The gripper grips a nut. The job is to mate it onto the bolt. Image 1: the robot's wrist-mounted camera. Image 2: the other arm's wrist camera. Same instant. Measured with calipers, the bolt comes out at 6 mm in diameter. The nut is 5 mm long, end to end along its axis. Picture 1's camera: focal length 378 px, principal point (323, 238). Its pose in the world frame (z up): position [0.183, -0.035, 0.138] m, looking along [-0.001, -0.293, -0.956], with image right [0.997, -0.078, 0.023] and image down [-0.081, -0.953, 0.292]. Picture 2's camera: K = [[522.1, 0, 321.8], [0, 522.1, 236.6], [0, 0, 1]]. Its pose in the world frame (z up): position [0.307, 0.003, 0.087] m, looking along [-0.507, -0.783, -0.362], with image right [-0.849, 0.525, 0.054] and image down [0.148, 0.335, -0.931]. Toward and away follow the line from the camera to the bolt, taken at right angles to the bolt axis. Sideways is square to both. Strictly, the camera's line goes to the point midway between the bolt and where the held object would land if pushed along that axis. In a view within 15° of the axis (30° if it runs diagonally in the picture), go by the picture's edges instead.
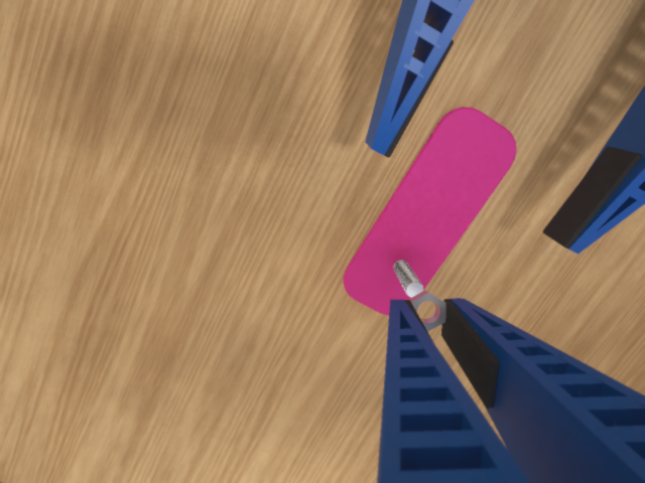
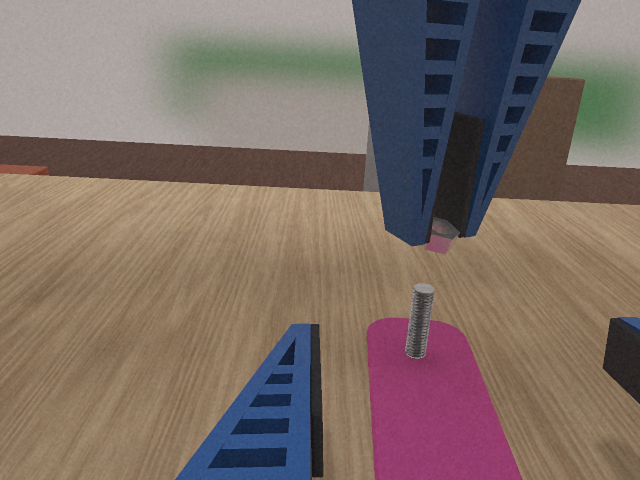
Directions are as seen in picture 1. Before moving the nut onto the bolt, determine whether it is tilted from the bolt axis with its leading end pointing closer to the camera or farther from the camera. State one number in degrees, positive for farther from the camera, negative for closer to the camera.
16

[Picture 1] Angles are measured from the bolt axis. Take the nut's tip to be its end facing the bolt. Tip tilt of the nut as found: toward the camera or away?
As found, the tip is tilted 16° away from the camera.
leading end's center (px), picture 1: (424, 308)
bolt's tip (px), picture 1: (414, 290)
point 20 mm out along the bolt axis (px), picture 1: (432, 320)
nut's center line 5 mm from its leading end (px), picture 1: (428, 312)
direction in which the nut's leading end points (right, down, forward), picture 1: [0.06, -0.02, 1.00]
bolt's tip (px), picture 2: (424, 287)
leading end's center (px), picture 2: (432, 242)
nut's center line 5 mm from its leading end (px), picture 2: (439, 227)
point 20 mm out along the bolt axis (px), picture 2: (433, 219)
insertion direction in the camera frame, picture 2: [-0.05, 0.93, 0.36]
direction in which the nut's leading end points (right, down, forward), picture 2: [-0.24, 0.81, 0.53]
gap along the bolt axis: 13 mm
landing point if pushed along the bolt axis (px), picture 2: (426, 288)
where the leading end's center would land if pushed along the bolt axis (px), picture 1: (413, 289)
